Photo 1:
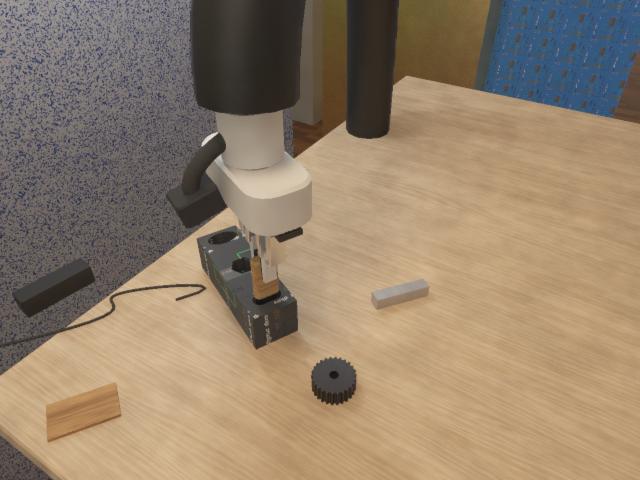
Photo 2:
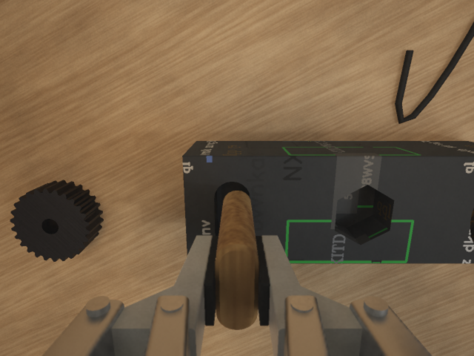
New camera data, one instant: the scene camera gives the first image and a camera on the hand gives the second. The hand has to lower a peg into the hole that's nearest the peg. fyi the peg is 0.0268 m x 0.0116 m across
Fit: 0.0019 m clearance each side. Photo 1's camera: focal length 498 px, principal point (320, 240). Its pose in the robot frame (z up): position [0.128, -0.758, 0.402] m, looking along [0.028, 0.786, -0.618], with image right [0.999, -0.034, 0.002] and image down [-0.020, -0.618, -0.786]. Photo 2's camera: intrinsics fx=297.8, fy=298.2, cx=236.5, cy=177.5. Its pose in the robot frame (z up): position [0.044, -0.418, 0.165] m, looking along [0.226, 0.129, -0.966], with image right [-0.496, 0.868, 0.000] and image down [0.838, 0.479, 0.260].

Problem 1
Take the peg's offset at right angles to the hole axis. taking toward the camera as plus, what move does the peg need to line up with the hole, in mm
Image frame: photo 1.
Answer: +2.2 mm
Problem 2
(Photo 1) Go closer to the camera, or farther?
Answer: Closer.
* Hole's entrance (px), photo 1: (267, 296)
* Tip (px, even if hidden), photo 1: (266, 293)
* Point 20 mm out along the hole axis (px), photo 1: (265, 282)
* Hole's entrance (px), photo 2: (232, 215)
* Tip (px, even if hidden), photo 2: (237, 219)
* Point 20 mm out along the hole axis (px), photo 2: (231, 236)
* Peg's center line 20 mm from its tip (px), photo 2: (237, 242)
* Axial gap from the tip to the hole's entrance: 2.8 mm
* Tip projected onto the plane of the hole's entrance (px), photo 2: (237, 217)
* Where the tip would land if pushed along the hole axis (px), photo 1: (266, 295)
